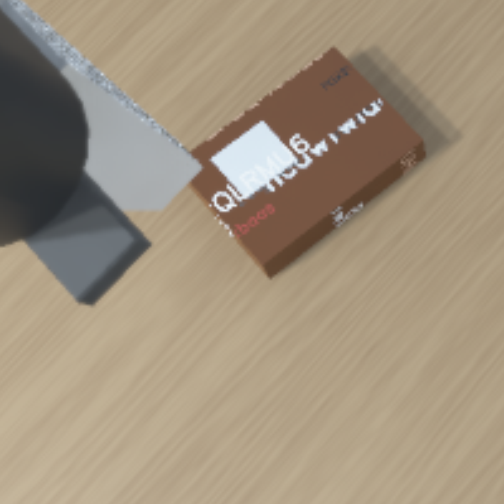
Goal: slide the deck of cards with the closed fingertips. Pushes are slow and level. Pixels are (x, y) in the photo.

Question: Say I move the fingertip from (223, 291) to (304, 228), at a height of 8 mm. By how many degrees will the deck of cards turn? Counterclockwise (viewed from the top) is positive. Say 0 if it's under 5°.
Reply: 18
